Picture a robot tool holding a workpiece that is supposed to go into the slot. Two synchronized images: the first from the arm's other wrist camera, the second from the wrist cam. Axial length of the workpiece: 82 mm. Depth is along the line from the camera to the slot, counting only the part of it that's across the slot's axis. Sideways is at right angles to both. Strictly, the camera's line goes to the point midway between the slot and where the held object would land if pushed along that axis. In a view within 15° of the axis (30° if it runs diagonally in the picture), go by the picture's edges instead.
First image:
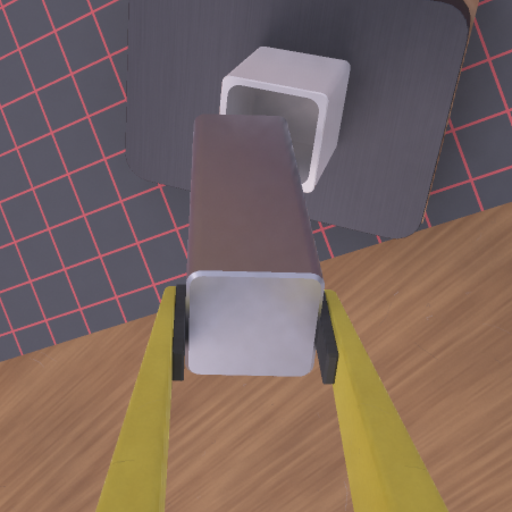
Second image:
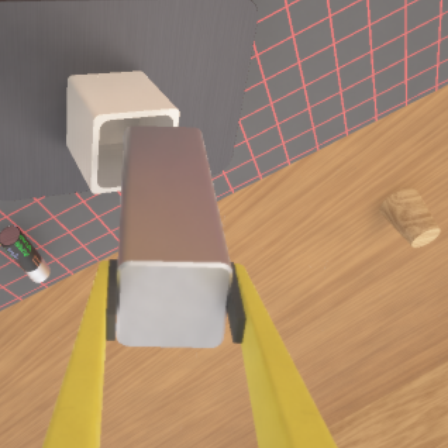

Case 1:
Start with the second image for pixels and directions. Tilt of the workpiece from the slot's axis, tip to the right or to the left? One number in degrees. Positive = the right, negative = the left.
15

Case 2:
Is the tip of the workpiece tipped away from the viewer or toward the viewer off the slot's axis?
Away

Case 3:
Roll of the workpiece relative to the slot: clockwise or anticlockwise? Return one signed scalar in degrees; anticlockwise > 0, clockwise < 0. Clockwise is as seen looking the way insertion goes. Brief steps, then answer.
Across its tip, its midline runs from (125, 159) to (197, 161)
Matched to the slot, that would run from (125, 158) to (197, 162)
So it's rolled about 2° anticlockwise
=> 2

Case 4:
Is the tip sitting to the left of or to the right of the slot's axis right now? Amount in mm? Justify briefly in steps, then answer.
Tip at (161, 160), slot at (135, 152)
Gap along the axis ≈ 13.4 mm
Pushed straight in, it lands at (148, 144)
Its miss has a component of 15.9 px to the right
Scale that way ≈ 2.56 px/mm
Offset = 15.9 / 2.56 = 6.2 mm
=> 6.2 mm right

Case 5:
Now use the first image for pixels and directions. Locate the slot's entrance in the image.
(268, 135)

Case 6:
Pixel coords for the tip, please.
(238, 156)

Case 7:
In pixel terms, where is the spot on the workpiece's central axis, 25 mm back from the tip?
(242, 196)

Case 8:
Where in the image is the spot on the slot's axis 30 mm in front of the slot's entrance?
(240, 171)

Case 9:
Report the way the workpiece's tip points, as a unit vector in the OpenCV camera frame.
[0.01, -0.50, 0.86]

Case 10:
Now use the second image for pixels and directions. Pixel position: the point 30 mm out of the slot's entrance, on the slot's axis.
(163, 193)

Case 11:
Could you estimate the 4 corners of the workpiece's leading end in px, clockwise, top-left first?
(126, 126), (200, 128), (194, 192), (124, 190)

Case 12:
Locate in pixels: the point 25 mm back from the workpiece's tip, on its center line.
(164, 195)

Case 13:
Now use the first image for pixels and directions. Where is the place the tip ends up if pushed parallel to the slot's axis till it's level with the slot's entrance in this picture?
(251, 141)

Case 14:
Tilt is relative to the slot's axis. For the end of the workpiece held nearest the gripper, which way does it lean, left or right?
right

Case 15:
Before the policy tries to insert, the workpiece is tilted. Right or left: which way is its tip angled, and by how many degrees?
Left, 20 degrees
